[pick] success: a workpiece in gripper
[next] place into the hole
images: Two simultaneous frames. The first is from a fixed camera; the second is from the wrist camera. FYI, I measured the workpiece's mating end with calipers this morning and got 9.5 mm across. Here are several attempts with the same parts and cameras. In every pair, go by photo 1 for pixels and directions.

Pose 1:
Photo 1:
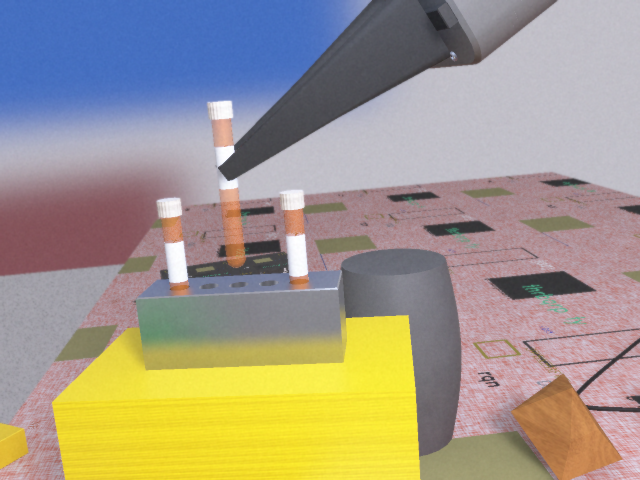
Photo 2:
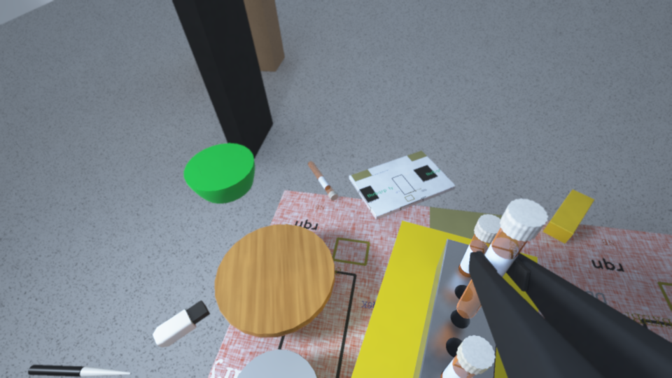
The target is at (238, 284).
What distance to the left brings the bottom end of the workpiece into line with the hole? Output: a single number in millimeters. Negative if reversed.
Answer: 0.0
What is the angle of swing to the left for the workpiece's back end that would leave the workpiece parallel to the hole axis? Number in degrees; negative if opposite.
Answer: 0
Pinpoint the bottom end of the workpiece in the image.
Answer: (237, 267)
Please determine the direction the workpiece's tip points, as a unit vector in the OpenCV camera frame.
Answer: [0.08, 0.97, 0.22]

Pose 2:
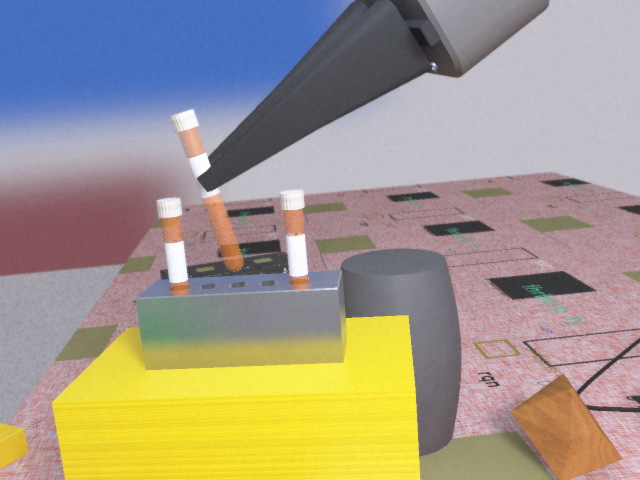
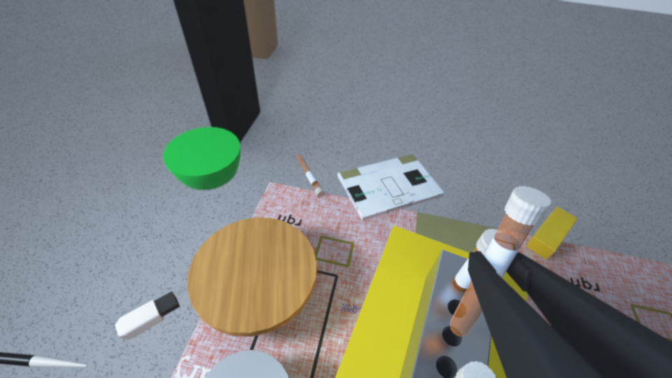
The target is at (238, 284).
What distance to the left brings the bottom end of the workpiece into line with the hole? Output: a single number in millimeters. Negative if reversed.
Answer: 0.0
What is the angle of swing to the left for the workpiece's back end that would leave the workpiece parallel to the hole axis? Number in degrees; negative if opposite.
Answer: -13
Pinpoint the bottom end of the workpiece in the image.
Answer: (237, 270)
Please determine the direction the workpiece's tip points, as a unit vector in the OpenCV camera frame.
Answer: [0.30, 0.92, 0.24]

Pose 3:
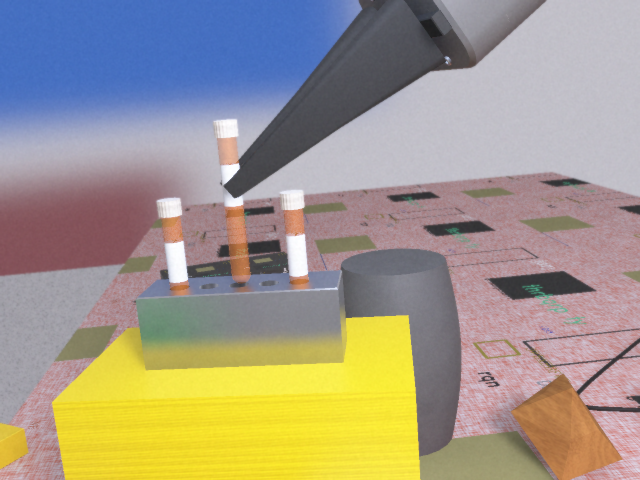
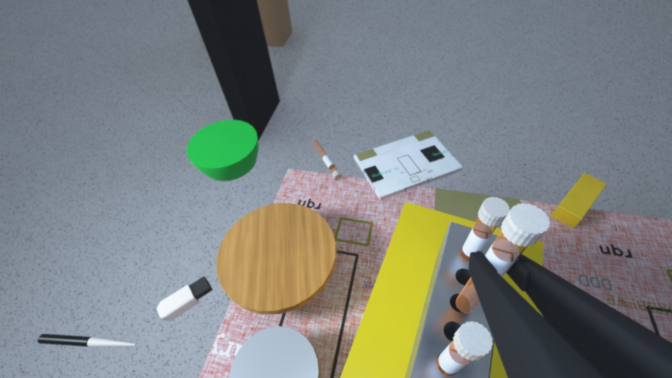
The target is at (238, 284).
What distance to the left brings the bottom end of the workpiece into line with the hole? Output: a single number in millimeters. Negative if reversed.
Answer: 1.7
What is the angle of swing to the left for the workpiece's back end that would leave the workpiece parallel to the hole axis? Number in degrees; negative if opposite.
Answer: 0
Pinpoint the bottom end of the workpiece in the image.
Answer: (242, 283)
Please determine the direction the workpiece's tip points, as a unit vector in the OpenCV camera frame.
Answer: [0.08, 0.97, 0.22]

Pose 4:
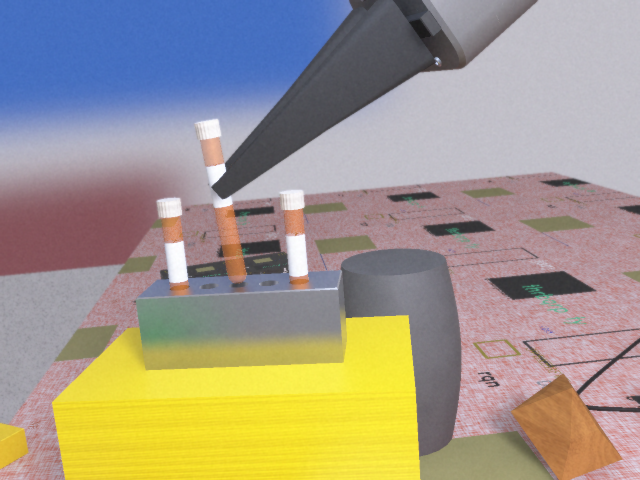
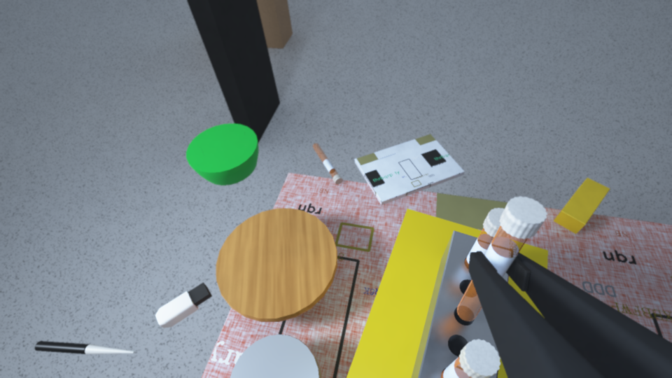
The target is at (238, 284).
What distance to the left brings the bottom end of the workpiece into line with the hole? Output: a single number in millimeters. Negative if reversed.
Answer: 0.1
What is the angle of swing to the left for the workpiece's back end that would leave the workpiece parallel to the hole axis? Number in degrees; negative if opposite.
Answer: -5
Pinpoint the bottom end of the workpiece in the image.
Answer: (238, 283)
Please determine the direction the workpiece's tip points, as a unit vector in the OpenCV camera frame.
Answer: [0.16, 0.96, 0.23]

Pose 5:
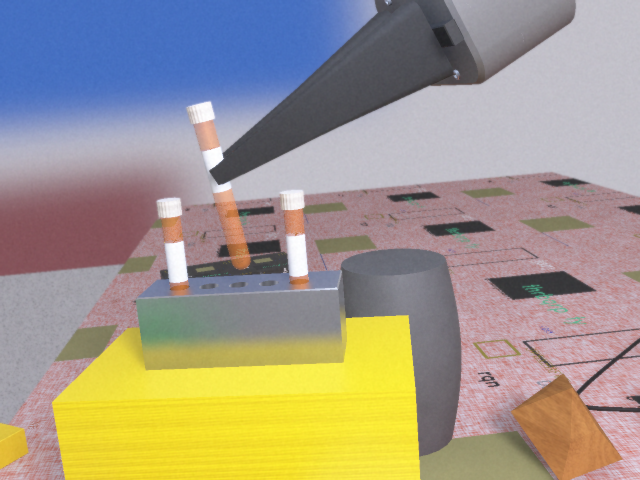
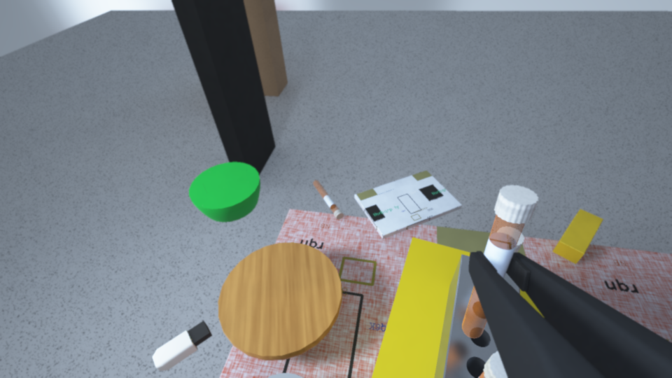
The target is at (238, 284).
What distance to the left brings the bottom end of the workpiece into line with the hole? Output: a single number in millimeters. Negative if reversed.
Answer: 3.1
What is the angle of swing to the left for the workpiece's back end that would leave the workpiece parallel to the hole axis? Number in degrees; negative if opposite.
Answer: -9
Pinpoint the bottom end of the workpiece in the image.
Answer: (243, 268)
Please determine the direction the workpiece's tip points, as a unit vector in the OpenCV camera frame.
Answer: [0.23, 0.94, 0.25]
